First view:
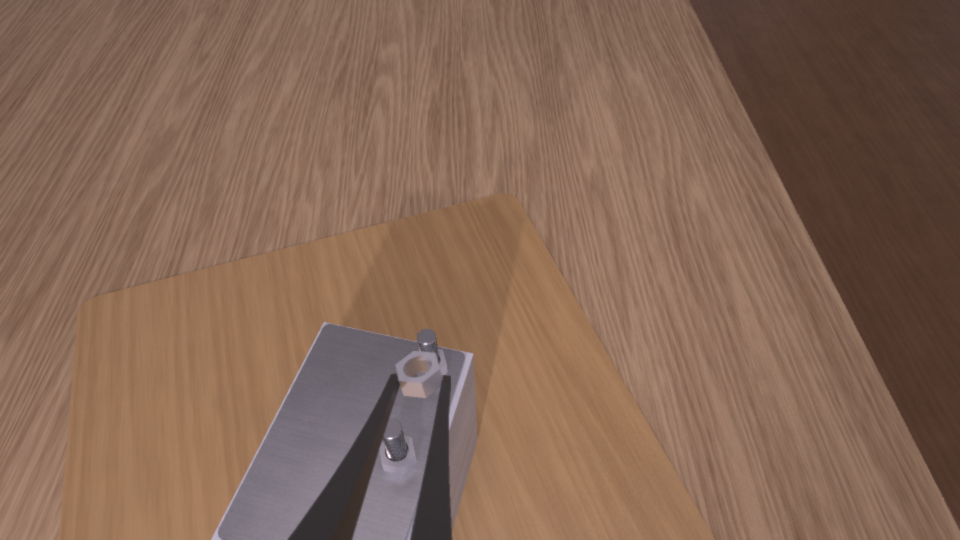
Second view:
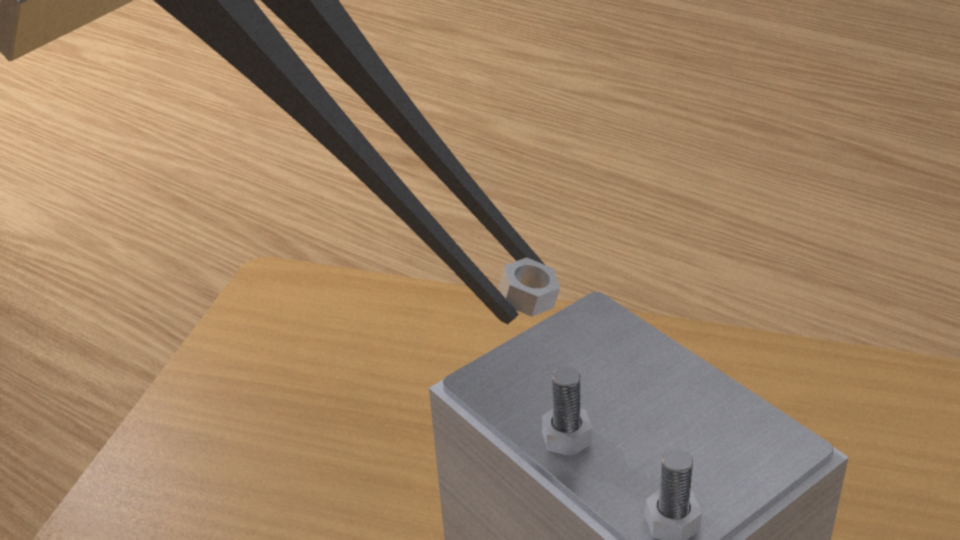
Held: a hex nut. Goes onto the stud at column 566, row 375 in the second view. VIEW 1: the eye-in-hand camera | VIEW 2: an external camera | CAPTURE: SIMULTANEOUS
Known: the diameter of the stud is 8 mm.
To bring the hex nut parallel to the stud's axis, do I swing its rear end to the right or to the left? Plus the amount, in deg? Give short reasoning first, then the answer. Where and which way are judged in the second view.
Bottom at (525, 297)
10 mm back along its center line: (535, 266)
If it were straight, that would be at (524, 265)
The difference has a component of 10.6 px to the right
At about 4.12 px/mm, that's 10.6 / 4.12 = 2.6 mm
Its rear end leans asin(2.6 / 10) = 15° that way, so its bottom points to the left
Final answer: Left, 15°

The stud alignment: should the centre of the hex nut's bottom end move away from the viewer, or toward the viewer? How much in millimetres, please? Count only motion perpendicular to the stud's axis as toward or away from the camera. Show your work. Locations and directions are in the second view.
The second view: bottom at (525, 297), stud at (566, 375)
The first view: bottom at (422, 381), stud at (391, 428)
Let g be the gap along the axis, d the offset away from the second view's camera, and s the offset to the right in the second view
s ≈ -10.2 mm
In the second view it looks 19.2 mm out along the axis: 0.73 g + 0.68 d + 0.02 s = 19.2
In the first view it looks 12.9 mm across the axis (right is positive): -0.96 d - 0.27 s = 12.9
Solving: g = 36.4 mm, d = -10.6 mm
Final answer: Away, 10.6 mm

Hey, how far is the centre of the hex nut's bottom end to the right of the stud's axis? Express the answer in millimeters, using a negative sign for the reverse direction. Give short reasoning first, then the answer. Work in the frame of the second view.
Bottom at (525, 297), stud at (566, 375)
Gap along the axis ≈ 36.1 mm
Pushed straight on, it lands at (529, 402)
Its miss has a component of 37.7 px to the left
Scale that way ≈ 3.7 px/mm
Offset = 37.7 / 3.7 = 10.2 mm
Final answer: -10.2
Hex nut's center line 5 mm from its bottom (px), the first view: (418, 370)
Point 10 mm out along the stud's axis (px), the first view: (387, 415)
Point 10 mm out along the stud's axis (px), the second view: (566, 348)
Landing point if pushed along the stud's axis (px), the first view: (430, 434)

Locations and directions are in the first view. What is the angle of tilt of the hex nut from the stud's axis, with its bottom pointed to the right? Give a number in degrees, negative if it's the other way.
4

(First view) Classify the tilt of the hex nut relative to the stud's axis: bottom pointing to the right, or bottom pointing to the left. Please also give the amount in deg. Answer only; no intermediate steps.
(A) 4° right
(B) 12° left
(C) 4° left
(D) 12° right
A

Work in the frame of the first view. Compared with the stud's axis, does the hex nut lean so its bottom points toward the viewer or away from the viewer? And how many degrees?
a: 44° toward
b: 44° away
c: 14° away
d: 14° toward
d

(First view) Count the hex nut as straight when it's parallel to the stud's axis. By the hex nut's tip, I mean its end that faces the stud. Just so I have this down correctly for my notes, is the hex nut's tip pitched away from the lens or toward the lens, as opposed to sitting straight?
Toward
